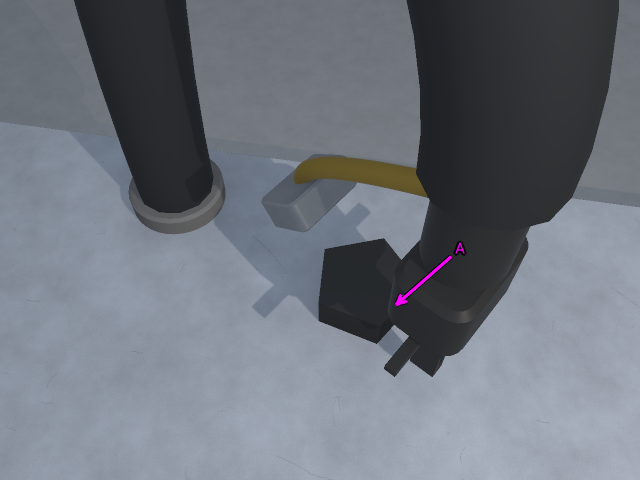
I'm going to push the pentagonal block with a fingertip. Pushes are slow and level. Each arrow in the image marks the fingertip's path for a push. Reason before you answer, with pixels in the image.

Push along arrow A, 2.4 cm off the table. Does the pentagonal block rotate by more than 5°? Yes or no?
Center of mass: (364, 288)
Path: (450, 257) to (397, 303)
Looking along the push, its line passes 3.2 cm left of the center of mass.
Pushing on the left turns it clockwise.
Answer: Yes
